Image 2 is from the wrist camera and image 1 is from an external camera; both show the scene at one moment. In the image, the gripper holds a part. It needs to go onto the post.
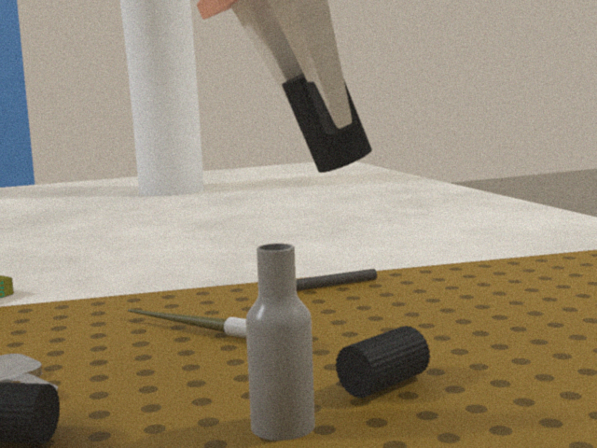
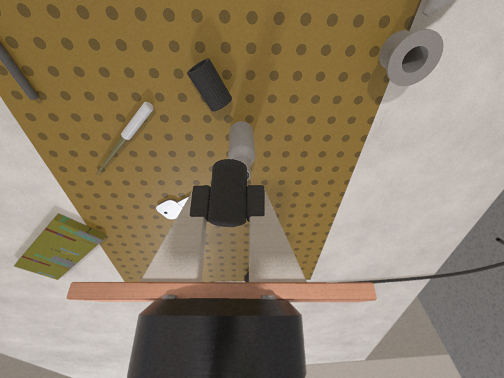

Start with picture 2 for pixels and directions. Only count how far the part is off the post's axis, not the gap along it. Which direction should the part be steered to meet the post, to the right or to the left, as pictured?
It should be steered to the right.
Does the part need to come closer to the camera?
No.
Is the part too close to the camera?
Yes.
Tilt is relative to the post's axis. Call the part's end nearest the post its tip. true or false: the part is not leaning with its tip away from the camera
true
